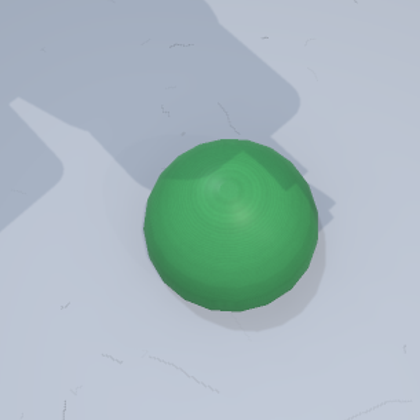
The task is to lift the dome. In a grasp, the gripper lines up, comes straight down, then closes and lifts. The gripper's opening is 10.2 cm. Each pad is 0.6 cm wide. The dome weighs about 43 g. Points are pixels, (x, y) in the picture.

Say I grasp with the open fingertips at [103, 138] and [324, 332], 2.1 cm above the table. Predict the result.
It slips out of the fingers as they lift.
